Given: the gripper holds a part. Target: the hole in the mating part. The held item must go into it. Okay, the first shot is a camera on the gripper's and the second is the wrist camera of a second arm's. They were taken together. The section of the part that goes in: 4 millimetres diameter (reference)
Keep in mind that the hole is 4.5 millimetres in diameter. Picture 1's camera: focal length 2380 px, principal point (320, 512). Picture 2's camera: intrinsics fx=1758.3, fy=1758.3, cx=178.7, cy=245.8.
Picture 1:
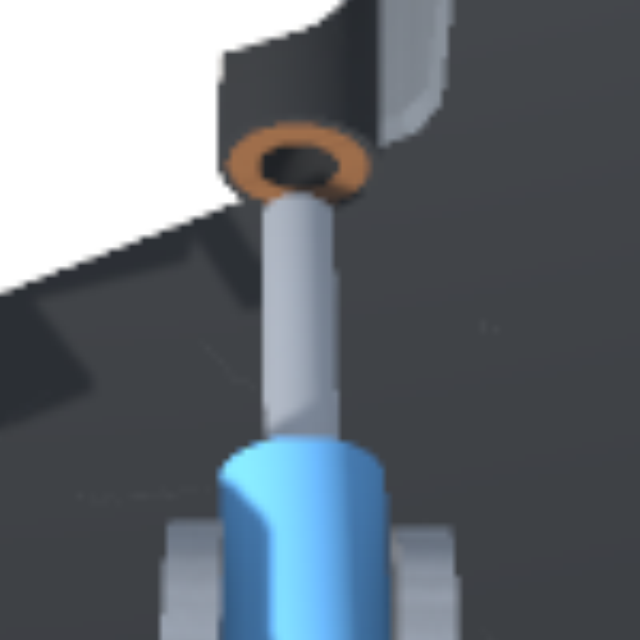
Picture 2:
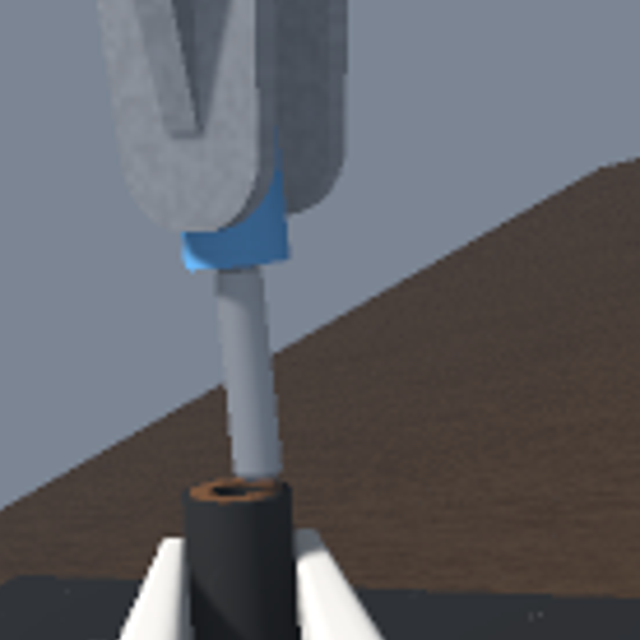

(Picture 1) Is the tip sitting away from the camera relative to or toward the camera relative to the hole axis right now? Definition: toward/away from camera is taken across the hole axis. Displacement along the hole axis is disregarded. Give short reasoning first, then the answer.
Picture 1: tip at (297, 207), hole at (298, 166)
Picture 2: tip at (258, 477), hole at (236, 490)
Let g be the gap along the axis, d the offset away from picture 1's camera, and s the offset to the right in picture 1
s ≈ 0.0 mm
In picture 1 it looks 2.4 mm out along the axis: 0.82 g + 0.58 d = 2.4
In picture 2 it looks 2.0 mm across the axis (right is positive): 0.85 d + 0.53 s = 2.0
Solving: g = 1.3 mm, d = 2.4 mm
Final answer: away

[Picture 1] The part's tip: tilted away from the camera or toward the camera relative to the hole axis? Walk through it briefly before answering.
Tip at (297, 207)
20 mm back along its center line: (302, 512)
If it were straight, that would be at (291, 522)
The difference has a component of 8.9 px toward the camera
At about 8.55 px/mm, that's 8.9 / 8.55 = 1.0 mm
Its back end leans asin(1.0 / 20) = 3° that way, so its tip points away from the camera
Final answer: away
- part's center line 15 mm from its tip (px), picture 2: (241, 299)
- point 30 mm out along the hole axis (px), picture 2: (210, 135)
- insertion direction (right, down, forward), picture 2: [0.07, 0.99, 0.10]
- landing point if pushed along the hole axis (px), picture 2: (259, 492)
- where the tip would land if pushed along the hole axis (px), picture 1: (297, 190)
